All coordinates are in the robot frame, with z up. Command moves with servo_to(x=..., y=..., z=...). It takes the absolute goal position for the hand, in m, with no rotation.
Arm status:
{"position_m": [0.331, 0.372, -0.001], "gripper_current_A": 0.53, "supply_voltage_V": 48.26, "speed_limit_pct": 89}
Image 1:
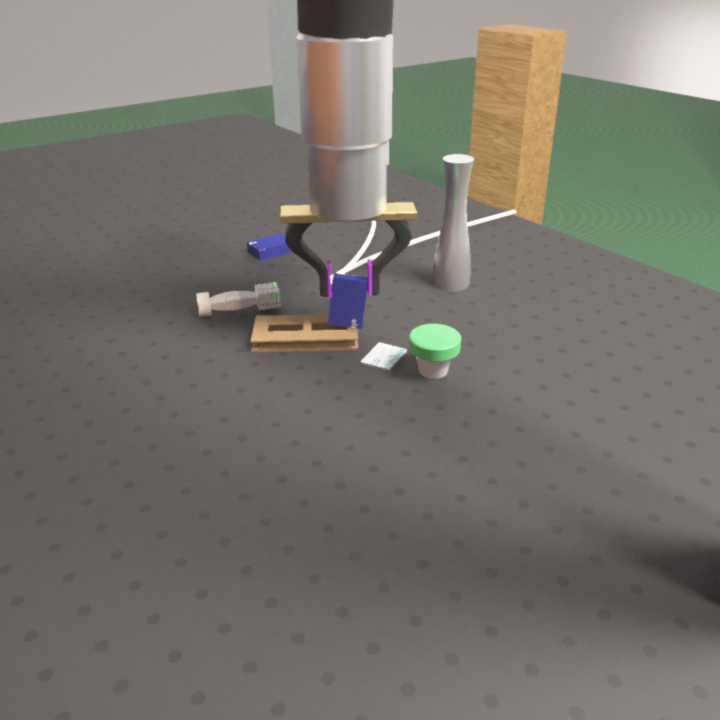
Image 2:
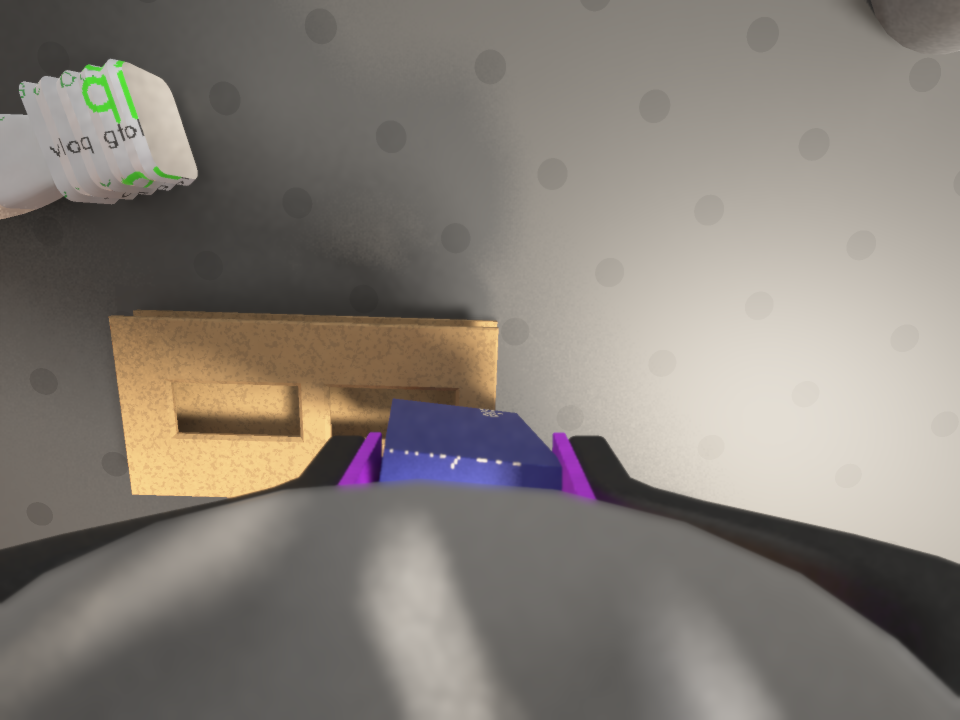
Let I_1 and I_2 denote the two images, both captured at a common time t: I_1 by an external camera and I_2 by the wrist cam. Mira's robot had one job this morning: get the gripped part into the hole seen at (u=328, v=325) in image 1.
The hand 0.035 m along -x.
servo_to(x=0.296, y=0.372, z=-0.001)
